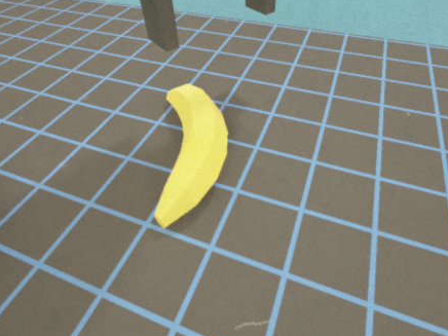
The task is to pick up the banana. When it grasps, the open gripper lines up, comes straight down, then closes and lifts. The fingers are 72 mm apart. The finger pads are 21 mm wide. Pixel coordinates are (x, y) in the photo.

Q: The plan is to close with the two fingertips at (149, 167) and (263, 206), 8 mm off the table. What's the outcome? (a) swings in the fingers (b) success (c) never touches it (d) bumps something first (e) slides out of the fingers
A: b
